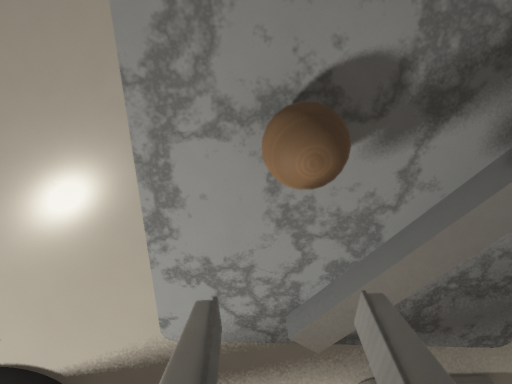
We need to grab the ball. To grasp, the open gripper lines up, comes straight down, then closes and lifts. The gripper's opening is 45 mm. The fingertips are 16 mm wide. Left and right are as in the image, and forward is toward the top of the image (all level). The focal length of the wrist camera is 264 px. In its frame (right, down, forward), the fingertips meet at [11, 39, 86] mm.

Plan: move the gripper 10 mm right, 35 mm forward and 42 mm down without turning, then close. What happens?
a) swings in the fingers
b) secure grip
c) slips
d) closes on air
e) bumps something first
b

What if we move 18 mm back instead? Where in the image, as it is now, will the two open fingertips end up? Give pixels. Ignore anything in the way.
[223, 345] and [347, 340]

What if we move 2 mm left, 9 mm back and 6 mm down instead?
[218, 313] and [341, 308]

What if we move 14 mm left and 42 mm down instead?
[197, 234] and [294, 230]

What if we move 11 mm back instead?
[222, 333] and [351, 328]
